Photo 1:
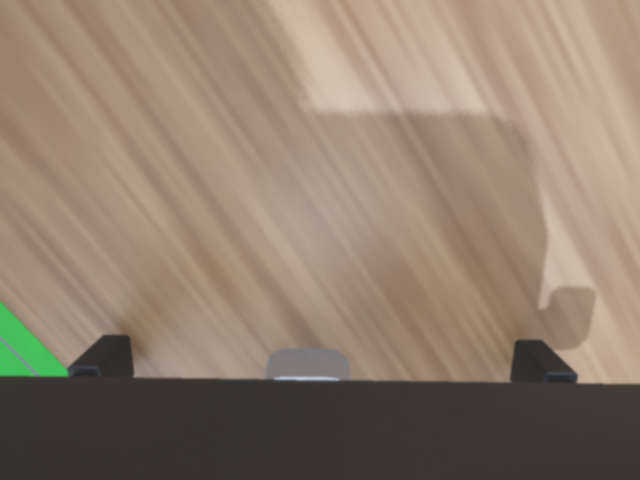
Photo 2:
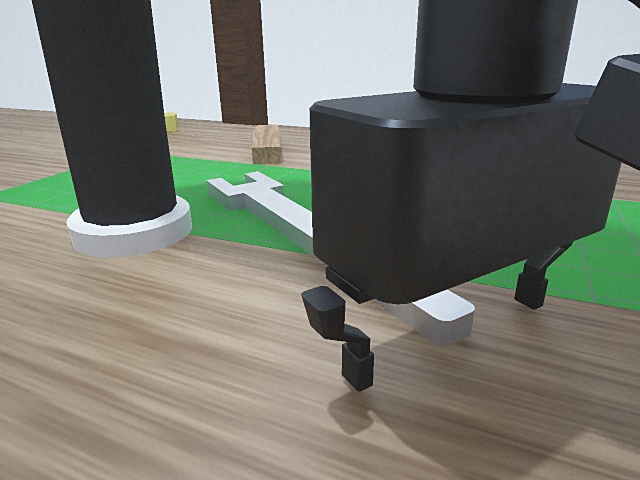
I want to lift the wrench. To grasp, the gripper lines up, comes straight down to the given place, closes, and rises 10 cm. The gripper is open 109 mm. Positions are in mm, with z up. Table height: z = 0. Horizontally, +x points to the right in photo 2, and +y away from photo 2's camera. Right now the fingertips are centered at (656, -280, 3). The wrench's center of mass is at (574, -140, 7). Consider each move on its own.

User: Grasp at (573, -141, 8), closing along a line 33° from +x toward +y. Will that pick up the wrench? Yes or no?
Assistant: Yes

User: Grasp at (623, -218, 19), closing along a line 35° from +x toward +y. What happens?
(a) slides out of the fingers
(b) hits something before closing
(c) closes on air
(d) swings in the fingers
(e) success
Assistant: c

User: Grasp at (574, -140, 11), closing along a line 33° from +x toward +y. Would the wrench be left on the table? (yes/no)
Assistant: no

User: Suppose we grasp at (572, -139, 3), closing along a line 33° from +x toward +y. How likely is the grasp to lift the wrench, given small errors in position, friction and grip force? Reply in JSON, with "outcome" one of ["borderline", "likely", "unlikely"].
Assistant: {"outcome": "likely"}
